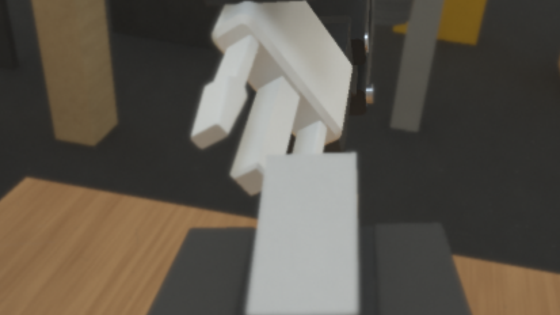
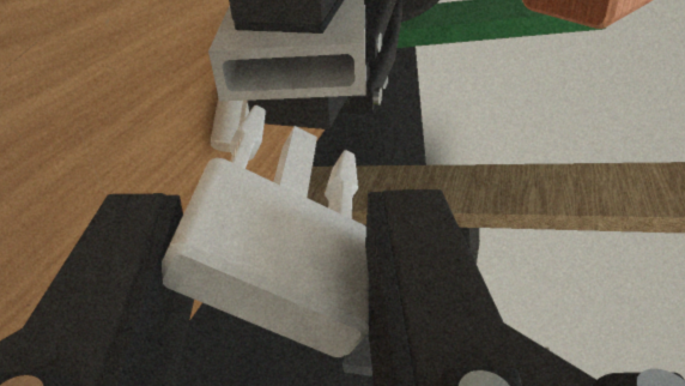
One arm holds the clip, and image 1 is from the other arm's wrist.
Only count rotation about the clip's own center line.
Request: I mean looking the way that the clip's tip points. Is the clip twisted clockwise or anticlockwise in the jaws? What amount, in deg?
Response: Clockwise, 28°
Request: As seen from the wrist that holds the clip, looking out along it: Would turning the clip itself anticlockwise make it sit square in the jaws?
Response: Yes
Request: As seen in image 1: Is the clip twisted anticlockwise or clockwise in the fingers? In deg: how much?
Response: Anticlockwise, 28°
